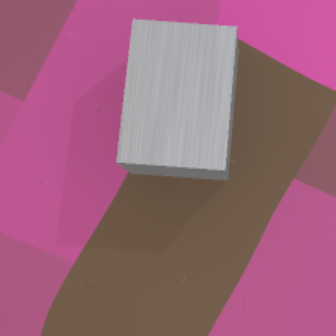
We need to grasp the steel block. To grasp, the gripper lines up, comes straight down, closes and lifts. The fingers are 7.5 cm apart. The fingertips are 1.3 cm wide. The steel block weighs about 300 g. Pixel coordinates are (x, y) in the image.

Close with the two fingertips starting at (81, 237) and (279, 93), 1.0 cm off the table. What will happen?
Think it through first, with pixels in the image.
Way in: clear.
The fingers overlap it by 1.9 cm from their tips.
They meet a corner or a slope.
That's too steep for friction to hold.
Answer: It slips out as the fingers close.
